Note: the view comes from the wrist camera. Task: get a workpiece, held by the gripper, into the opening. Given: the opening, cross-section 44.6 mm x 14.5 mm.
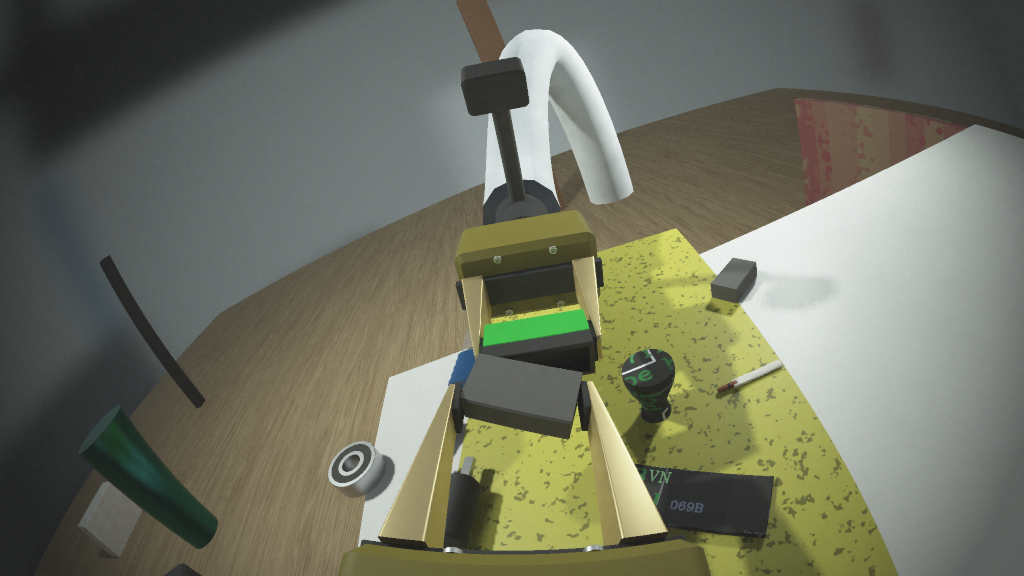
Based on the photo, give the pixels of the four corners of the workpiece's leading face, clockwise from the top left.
(481, 353), (580, 372), (578, 389), (484, 371)
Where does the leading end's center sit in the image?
(530, 372)
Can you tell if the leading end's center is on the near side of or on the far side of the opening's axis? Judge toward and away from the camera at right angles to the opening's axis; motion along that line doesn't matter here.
Near side
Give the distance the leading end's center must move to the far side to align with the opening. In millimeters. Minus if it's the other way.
+4.5
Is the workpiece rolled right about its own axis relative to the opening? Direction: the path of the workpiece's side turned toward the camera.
Yes
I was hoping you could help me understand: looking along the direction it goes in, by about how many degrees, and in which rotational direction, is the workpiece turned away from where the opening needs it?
9° clockwise
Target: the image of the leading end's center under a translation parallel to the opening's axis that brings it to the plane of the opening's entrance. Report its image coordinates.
(529, 360)
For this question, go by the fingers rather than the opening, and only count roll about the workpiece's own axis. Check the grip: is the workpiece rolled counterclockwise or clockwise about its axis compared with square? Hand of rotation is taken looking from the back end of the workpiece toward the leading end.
Counterclockwise
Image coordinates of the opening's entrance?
(540, 367)
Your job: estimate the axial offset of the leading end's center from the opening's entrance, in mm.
7.7
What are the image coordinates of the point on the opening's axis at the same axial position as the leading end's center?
(542, 378)
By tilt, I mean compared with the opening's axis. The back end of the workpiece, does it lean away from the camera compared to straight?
Yes
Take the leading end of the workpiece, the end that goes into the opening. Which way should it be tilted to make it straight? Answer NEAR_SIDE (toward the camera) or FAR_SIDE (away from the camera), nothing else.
FAR_SIDE
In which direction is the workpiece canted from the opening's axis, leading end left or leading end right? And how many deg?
19° right
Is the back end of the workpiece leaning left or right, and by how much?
Left, 19°
